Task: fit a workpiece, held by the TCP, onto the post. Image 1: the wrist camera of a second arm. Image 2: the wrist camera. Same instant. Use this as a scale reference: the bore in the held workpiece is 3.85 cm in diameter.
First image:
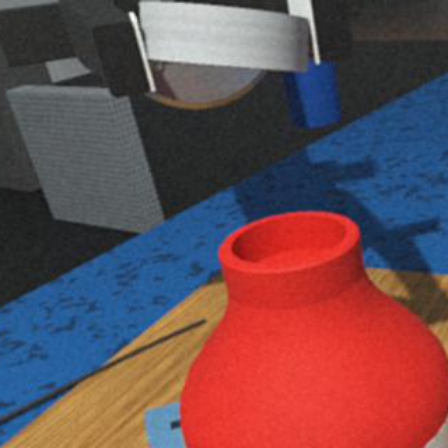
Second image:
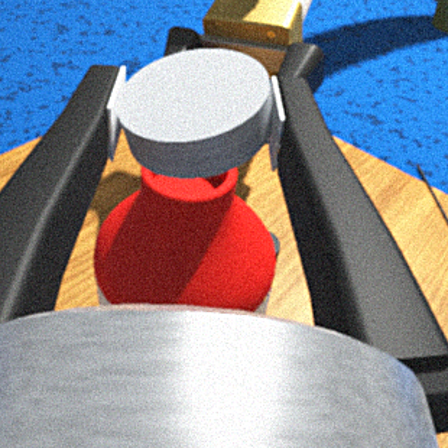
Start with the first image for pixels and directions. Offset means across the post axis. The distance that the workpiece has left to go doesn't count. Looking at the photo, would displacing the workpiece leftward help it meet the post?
No
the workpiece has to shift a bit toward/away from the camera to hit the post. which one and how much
toward, 30 mm
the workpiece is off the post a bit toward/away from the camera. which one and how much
away, 30 mm
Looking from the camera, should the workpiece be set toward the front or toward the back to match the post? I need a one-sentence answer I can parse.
It should be set toward the front.
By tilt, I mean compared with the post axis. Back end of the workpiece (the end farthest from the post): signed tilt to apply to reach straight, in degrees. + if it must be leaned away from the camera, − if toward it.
-8°
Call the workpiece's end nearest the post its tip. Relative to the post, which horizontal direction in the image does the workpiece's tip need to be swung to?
Right
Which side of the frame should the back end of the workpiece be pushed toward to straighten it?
Left
